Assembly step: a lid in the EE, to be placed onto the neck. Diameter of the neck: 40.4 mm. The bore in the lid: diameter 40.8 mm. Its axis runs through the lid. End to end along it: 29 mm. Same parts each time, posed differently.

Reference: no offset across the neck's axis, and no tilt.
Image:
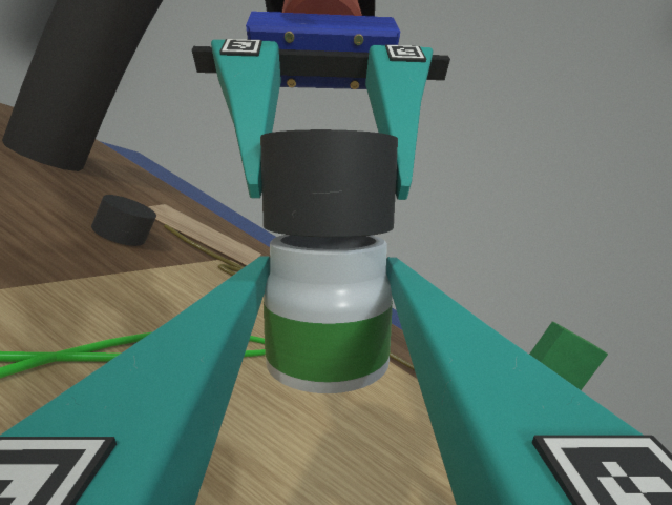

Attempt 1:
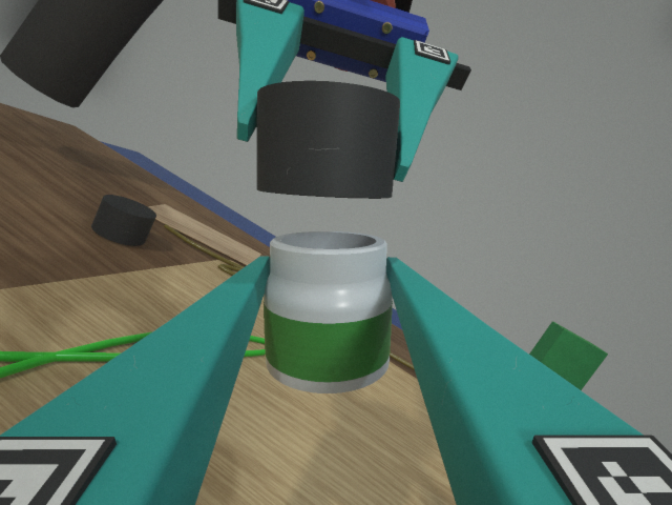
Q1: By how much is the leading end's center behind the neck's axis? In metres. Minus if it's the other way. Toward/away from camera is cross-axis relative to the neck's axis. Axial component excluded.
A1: -0.0019

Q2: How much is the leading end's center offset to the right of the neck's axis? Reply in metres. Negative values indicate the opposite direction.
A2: -0.0014

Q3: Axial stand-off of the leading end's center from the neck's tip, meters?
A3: 0.0159 m

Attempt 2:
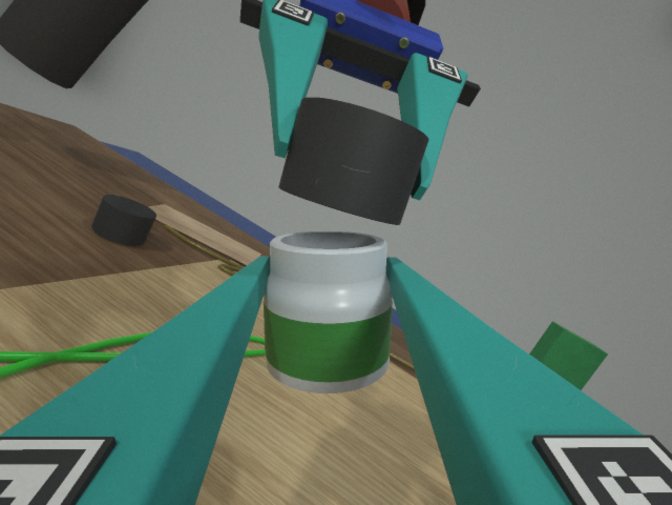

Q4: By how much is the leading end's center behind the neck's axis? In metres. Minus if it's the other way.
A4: 0.0040

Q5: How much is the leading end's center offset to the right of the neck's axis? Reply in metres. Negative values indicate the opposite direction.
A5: 0.0037

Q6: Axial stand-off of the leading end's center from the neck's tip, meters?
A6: 0.0115 m

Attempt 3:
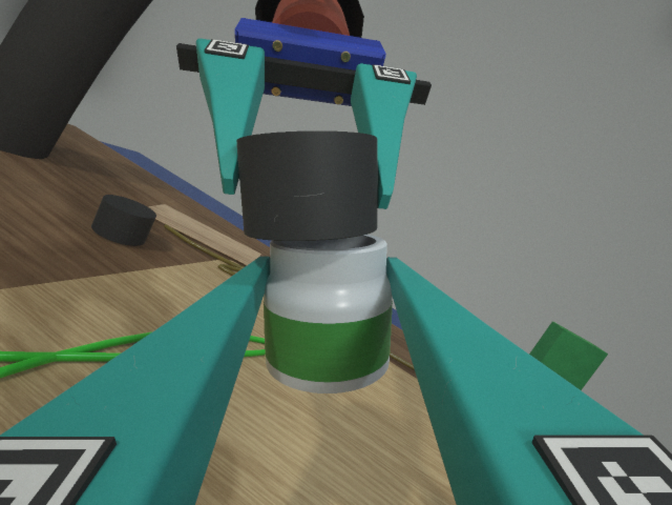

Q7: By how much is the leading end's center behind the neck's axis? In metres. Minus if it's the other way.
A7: -0.0022

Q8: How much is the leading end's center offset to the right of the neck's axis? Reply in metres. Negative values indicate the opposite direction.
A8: -0.0059

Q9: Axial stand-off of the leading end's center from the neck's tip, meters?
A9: 0.0037 m

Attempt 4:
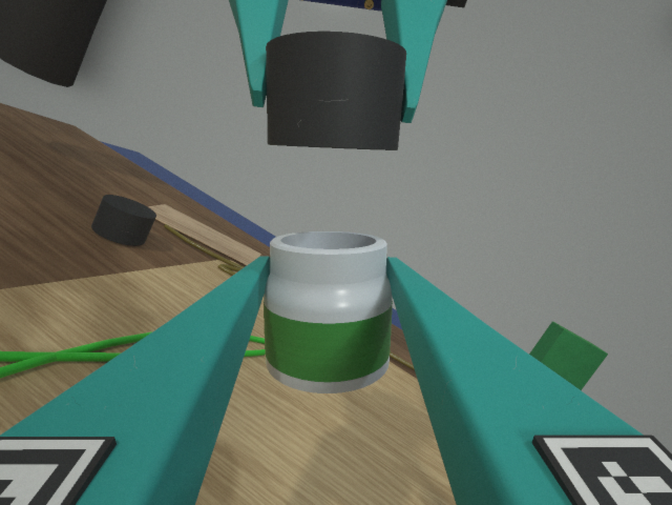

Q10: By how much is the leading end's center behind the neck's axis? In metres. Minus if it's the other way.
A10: 0.0056

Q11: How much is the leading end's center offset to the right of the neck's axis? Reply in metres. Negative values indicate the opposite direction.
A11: 0.0012

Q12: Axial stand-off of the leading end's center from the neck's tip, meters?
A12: 0.0312 m

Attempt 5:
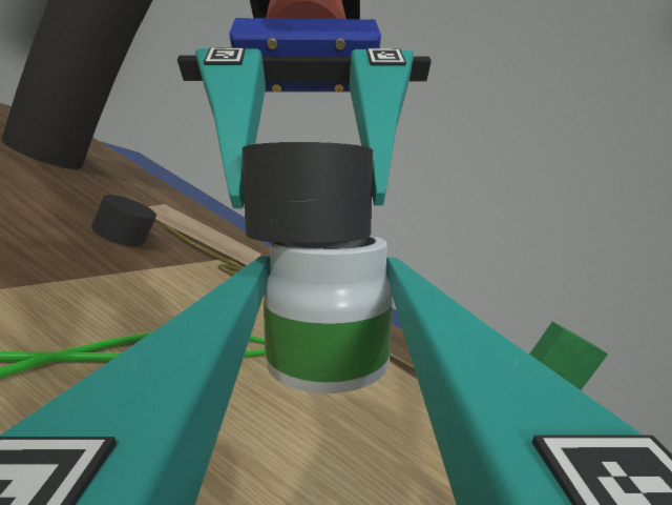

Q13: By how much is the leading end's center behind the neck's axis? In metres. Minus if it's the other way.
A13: 0.0045

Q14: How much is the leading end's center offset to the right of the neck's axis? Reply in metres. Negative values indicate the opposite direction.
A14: -0.0069

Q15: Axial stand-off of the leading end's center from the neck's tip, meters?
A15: 0.0012 m

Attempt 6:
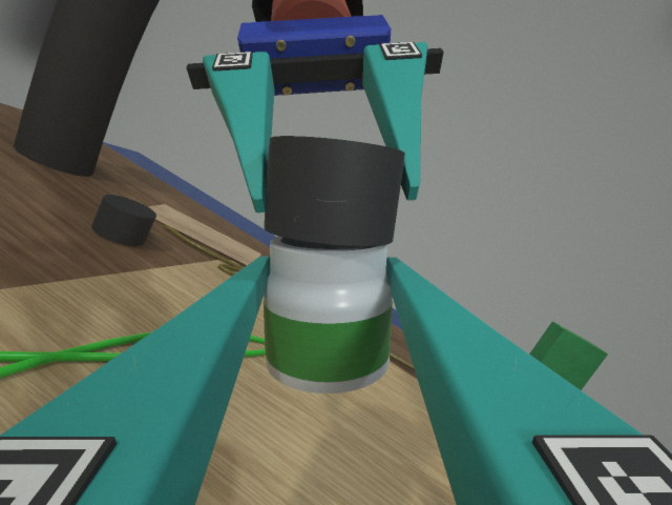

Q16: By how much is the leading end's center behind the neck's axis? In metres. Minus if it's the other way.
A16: 0.0001

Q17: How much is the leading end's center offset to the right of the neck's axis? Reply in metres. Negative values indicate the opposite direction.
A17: 0.0001

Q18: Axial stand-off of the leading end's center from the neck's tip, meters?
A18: 0.0022 m

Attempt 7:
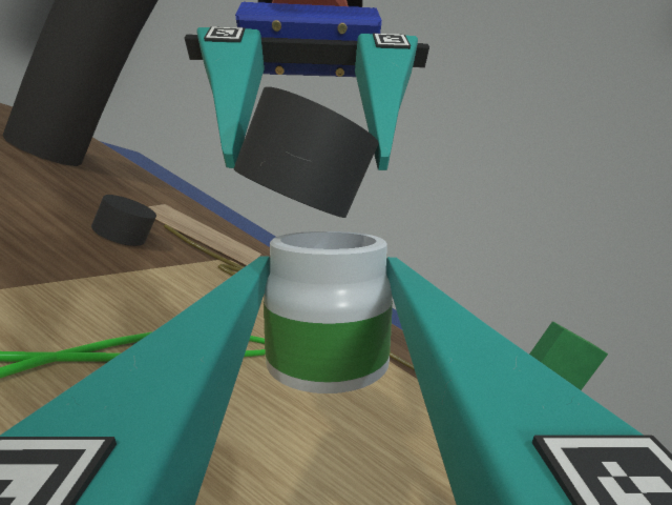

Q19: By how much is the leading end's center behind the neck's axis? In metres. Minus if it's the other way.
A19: 0.0127

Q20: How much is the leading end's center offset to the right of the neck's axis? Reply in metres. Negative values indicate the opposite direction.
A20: -0.0132

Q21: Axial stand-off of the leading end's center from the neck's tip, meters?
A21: 0.0150 m
